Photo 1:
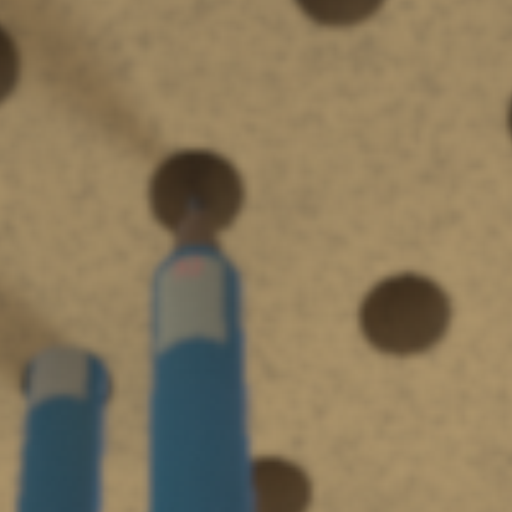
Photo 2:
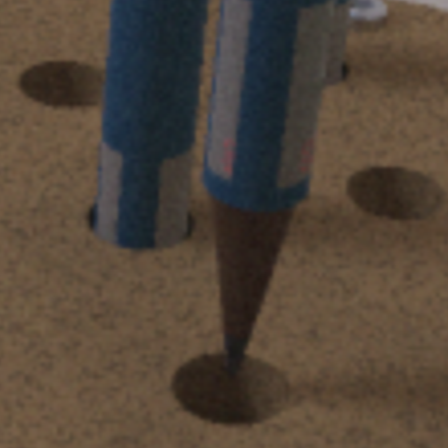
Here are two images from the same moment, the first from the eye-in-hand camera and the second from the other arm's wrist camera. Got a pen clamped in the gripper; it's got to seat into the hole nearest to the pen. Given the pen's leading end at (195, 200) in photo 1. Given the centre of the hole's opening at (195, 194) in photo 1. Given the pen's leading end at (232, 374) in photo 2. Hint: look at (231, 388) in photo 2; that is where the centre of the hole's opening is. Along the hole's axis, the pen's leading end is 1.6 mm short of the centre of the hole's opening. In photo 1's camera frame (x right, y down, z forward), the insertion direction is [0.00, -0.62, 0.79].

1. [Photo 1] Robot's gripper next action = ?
It's lined up and straight, so push it straight in.
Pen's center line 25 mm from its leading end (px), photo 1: (197, 306)
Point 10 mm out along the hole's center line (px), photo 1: (196, 234)
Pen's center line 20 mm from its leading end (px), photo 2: (255, 188)
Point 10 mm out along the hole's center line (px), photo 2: (241, 298)
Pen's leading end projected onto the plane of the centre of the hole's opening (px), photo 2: (230, 388)
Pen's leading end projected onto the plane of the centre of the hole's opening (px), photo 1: (195, 194)
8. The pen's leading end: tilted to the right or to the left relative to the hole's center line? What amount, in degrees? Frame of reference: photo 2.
0°
